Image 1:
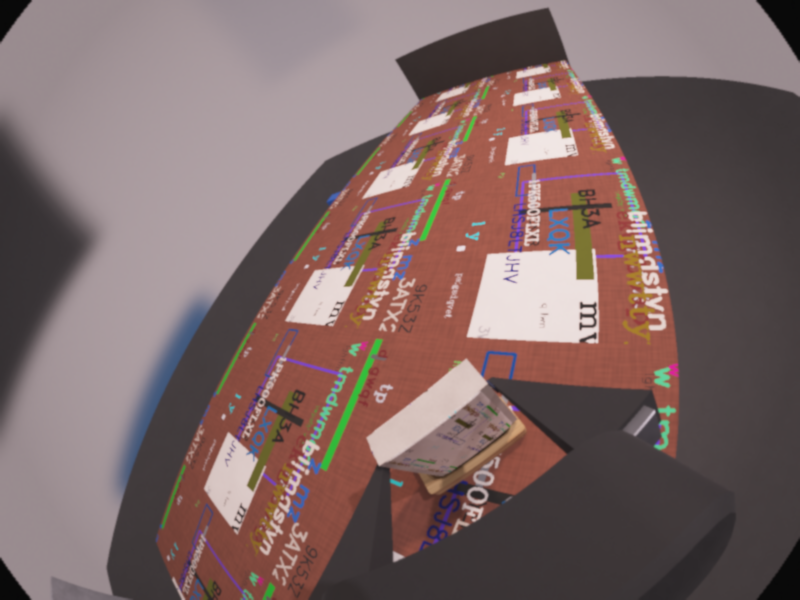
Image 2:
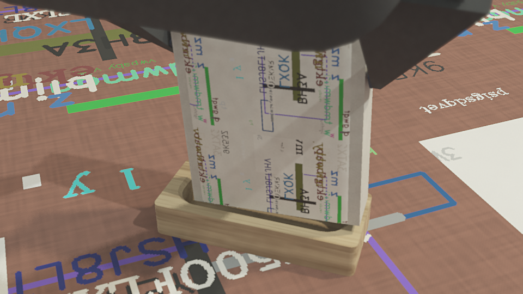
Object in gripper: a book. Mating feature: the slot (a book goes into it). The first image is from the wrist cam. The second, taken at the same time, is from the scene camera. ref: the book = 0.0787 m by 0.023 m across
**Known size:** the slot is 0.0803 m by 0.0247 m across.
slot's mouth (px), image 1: [466, 445]
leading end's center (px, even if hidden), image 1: [472, 440]
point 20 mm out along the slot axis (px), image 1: [458, 441]
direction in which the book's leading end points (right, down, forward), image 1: [0.53, 0.55, 0.65]
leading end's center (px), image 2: [279, 198]
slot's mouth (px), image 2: [263, 199]
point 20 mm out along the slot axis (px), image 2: [263, 164]
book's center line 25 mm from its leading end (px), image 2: [276, 153]
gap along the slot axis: 2.3 mm
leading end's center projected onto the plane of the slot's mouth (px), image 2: [279, 202]
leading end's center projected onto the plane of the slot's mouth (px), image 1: [473, 440]
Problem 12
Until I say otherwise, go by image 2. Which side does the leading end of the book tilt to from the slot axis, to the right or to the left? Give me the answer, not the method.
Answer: right
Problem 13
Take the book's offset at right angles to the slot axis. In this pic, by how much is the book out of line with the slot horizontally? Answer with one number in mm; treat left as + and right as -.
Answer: -7.2 mm
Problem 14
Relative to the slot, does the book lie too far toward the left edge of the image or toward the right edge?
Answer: It lies too far toward the right edge.
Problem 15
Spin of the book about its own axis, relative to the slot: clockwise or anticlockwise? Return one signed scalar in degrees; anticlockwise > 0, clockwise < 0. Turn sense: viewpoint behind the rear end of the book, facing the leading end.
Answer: 1
